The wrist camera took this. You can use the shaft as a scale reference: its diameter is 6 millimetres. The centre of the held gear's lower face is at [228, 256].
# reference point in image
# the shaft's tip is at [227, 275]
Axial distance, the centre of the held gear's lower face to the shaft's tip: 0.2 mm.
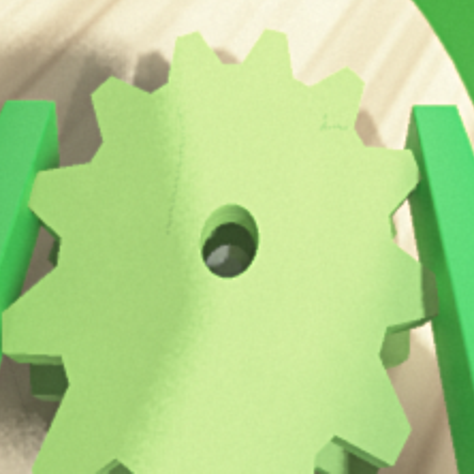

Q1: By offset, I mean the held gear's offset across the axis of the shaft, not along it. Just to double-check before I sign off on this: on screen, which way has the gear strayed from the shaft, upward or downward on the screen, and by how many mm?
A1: Upward, 1.7 mm
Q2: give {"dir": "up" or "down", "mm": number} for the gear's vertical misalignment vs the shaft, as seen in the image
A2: {"dir": "up", "mm": 1.7}
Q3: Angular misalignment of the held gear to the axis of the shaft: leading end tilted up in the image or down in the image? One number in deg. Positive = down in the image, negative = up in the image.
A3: 0
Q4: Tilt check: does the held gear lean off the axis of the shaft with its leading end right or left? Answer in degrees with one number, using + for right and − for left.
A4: 0
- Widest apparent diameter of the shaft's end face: 38 px
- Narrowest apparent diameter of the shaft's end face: 29 px
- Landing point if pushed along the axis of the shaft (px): [228, 256]
